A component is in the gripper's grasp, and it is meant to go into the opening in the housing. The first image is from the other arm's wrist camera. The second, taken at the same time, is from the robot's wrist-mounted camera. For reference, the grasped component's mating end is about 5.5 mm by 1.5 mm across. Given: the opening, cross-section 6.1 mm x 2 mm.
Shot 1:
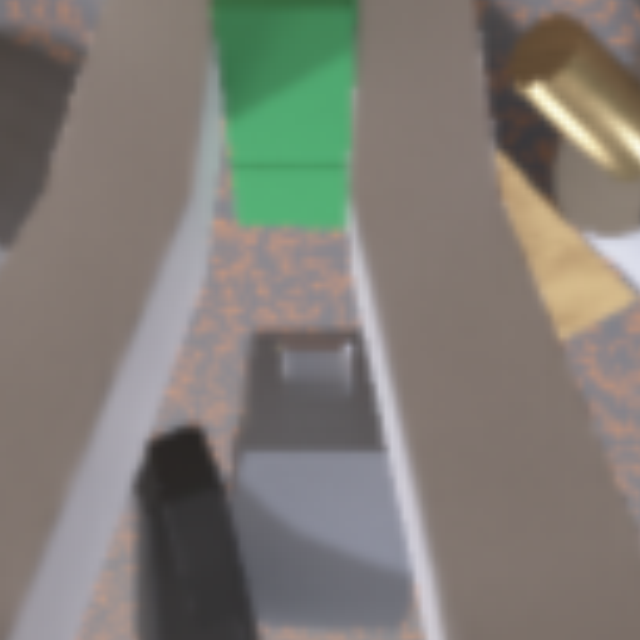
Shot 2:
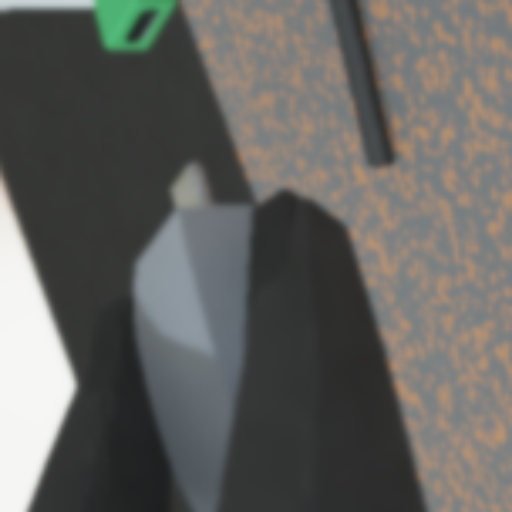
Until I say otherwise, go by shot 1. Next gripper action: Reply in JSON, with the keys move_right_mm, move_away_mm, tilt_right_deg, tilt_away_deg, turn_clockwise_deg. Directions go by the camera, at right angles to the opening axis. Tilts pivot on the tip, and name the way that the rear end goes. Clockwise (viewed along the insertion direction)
{"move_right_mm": 0.1, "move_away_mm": -0.1, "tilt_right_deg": 0, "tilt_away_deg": 0, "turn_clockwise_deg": 0}
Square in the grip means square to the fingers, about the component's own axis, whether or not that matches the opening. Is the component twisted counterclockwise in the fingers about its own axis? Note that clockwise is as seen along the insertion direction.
Yes
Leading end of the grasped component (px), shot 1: (315, 342)
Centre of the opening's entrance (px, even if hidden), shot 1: (304, 199)
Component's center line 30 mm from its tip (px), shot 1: (332, 535)
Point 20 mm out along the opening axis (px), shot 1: (318, 353)
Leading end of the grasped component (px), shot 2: (186, 177)
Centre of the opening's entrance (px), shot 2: (142, 26)
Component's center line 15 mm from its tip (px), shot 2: (226, 310)
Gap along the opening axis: 0.0186 m
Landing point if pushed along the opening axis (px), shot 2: (142, 26)
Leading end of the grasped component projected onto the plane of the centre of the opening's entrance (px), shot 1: (302, 198)
